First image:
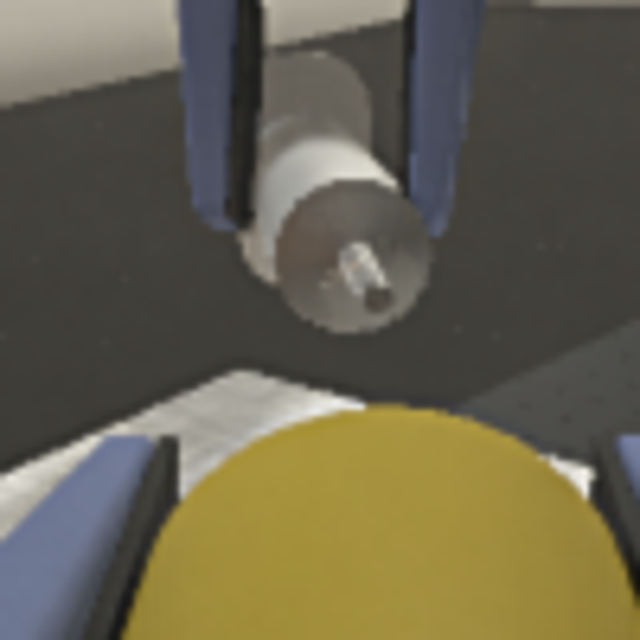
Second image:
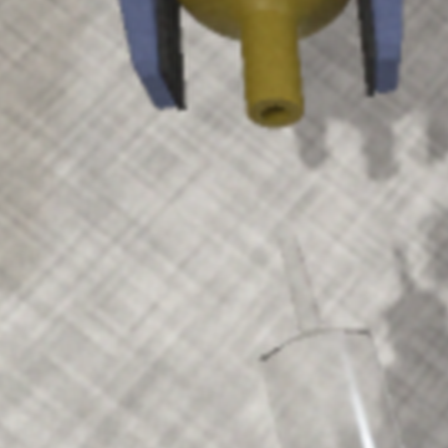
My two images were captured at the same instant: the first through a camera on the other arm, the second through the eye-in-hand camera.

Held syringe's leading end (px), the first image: [377, 298]
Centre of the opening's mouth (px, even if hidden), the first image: [384, 467]
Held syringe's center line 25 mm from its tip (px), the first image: [348, 248]
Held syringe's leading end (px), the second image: [287, 239]
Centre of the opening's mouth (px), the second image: [275, 114]
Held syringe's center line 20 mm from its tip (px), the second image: [314, 343]
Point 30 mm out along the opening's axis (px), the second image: [287, 257]
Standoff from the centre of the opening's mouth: 2.94 cm
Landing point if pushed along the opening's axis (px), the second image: [275, 91]
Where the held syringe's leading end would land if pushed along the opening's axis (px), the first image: [376, 394]
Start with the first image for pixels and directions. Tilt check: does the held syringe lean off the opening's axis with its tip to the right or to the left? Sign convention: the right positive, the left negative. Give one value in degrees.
9
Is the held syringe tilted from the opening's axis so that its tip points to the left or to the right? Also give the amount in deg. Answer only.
9° right
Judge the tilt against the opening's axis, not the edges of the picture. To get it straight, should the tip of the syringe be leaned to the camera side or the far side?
Lean it 3° to the far side.
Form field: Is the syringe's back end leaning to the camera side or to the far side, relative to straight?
The back end leans 3° to the far side.
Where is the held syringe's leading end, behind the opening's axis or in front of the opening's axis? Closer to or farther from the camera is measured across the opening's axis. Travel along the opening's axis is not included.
In front
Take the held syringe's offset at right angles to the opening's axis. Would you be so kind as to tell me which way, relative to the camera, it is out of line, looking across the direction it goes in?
Toward the camera
